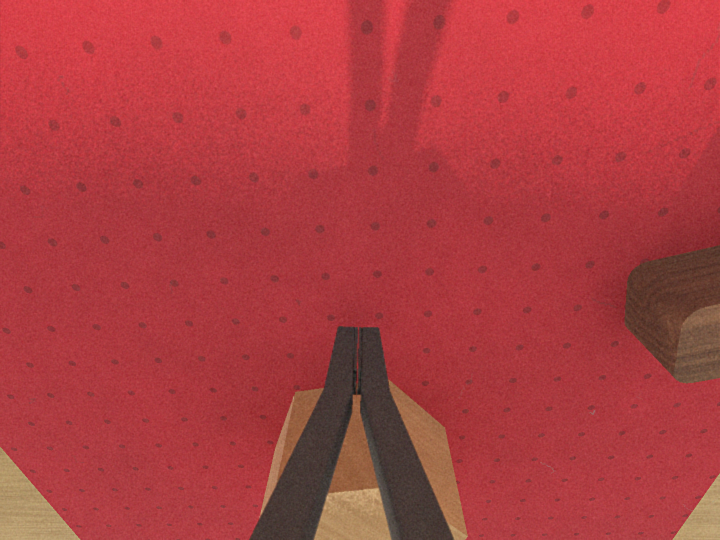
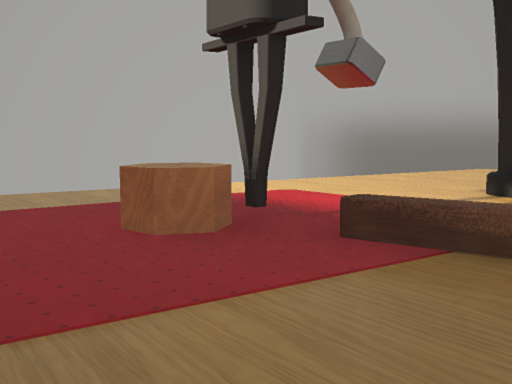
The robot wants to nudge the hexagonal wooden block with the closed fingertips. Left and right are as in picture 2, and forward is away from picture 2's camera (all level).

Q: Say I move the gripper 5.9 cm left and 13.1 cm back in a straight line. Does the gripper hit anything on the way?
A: Yes
